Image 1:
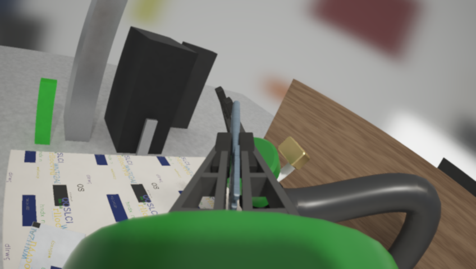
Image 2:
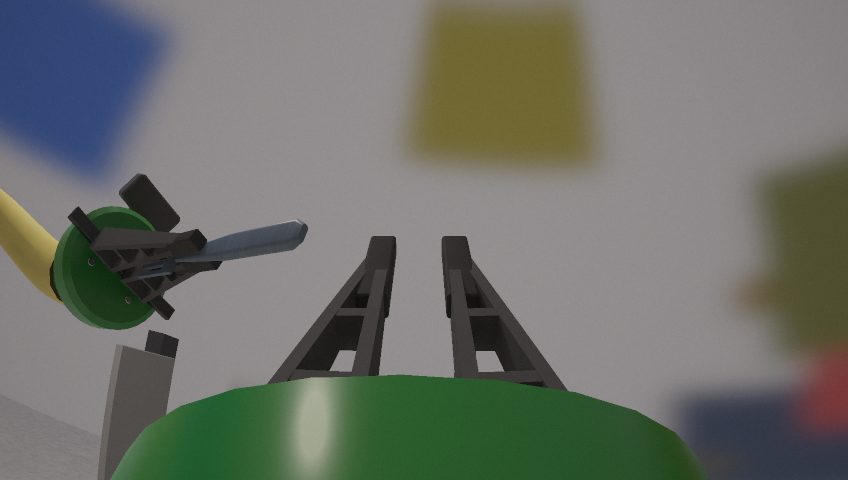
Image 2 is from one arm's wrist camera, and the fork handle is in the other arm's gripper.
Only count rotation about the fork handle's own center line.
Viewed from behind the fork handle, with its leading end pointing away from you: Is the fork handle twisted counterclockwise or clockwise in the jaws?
clockwise
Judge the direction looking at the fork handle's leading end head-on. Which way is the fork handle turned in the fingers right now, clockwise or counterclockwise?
counterclockwise
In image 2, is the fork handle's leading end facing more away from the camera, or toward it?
toward
